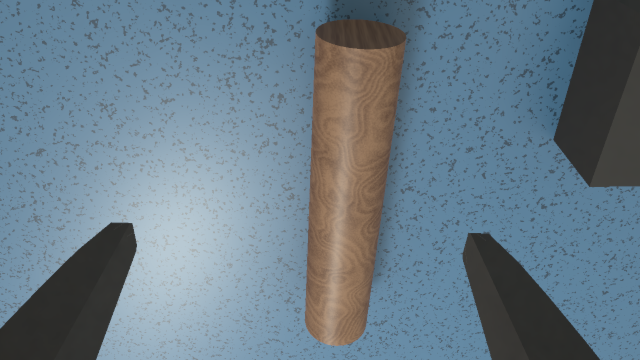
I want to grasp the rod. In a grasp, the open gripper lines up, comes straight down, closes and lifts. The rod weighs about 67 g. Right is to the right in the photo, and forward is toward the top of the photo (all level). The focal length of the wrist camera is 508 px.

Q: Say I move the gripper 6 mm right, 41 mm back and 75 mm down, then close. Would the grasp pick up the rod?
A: Yes
